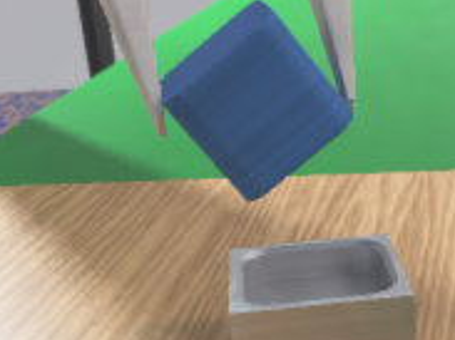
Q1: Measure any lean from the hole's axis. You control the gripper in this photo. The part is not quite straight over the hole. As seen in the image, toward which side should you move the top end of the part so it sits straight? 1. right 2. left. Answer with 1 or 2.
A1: 1
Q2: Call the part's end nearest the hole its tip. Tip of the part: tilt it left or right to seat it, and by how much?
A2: Left by 33°
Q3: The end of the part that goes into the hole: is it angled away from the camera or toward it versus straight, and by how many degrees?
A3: Away from the camera, 6°
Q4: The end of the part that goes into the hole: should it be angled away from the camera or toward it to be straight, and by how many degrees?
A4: Toward the camera, 6°
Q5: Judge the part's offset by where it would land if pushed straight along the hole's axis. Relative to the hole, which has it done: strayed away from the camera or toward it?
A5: away
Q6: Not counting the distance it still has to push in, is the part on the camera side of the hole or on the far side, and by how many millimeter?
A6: On the far side, 6.9 mm.
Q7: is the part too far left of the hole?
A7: yes
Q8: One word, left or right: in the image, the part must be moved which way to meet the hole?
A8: right
